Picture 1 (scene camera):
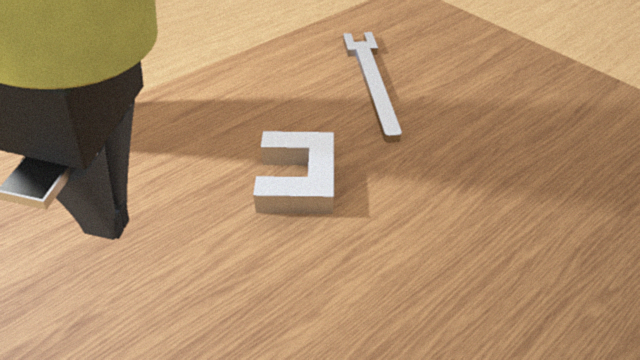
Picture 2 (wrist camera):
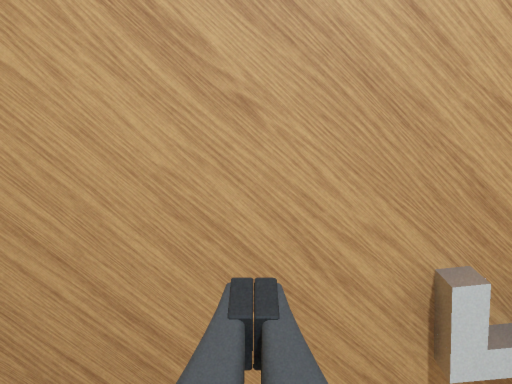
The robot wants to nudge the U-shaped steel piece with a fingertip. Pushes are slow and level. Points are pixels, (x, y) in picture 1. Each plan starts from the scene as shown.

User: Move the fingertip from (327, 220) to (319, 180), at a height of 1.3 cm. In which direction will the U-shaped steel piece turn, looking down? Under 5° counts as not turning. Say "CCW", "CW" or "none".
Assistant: CCW

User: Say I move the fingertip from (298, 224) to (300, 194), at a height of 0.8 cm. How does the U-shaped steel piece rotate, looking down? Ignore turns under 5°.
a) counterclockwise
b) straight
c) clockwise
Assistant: b

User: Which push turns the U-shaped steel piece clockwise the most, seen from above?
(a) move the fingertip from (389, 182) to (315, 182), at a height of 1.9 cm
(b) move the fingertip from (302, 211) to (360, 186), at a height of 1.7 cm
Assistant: (a)

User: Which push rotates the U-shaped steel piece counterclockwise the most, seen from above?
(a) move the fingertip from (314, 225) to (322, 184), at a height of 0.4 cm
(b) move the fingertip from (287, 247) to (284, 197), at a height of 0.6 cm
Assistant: (a)

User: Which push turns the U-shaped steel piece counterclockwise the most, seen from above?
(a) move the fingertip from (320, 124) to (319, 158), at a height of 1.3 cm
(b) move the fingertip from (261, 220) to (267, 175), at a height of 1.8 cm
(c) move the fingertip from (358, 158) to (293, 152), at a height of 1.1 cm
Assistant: (c)
